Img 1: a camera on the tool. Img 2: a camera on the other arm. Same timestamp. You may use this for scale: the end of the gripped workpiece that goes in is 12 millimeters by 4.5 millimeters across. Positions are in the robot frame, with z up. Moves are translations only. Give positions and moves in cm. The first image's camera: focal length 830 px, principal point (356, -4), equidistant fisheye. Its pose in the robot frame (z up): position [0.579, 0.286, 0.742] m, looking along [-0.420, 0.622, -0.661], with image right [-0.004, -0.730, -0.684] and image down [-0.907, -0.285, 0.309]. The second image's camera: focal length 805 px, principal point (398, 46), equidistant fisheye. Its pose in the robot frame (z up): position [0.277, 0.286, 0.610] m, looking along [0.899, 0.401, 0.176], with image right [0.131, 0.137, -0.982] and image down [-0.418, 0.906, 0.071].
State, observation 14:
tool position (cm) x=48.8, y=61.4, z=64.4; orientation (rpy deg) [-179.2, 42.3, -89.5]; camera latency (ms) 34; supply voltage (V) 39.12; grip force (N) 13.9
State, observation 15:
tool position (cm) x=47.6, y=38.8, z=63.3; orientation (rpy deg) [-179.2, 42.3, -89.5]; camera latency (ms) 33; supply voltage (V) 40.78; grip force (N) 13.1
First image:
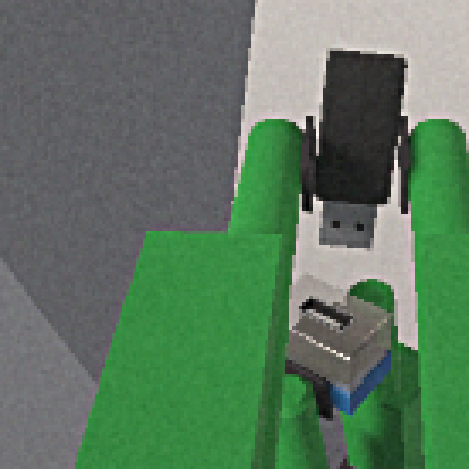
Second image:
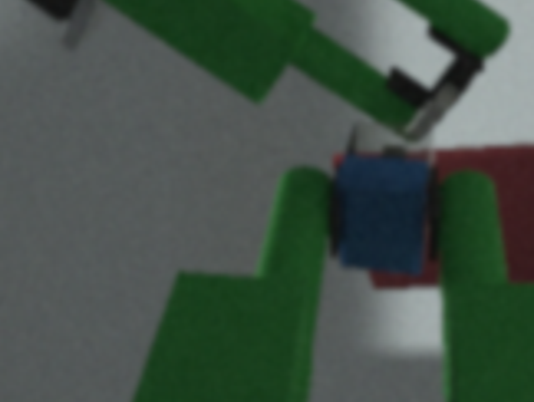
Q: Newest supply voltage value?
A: 40.78 V
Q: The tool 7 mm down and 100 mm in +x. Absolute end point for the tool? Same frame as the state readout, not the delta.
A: x=57.6, y=38.8, z=62.6
